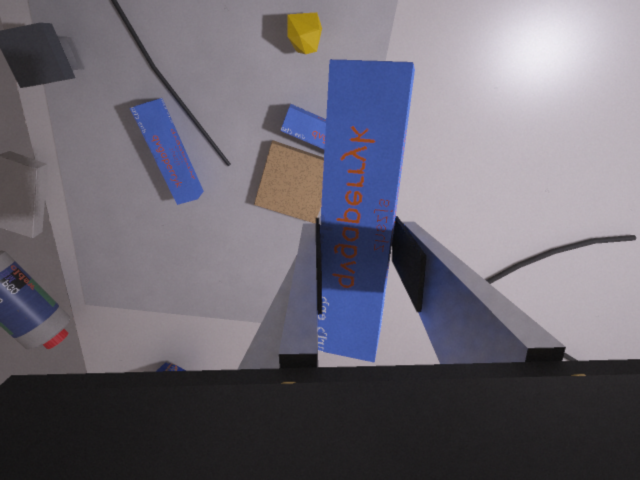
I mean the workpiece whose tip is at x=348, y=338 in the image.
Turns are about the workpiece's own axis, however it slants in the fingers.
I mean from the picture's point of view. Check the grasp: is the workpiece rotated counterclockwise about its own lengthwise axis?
No
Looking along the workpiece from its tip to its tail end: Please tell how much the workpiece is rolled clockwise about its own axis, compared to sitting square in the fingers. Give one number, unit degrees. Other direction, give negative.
-15
